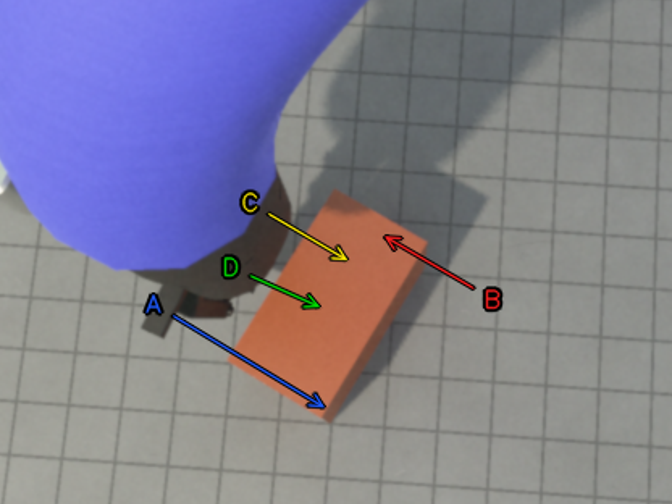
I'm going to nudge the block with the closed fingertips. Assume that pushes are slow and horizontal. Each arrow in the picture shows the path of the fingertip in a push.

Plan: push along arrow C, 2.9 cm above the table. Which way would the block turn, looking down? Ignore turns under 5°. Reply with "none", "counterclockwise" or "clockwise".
clockwise
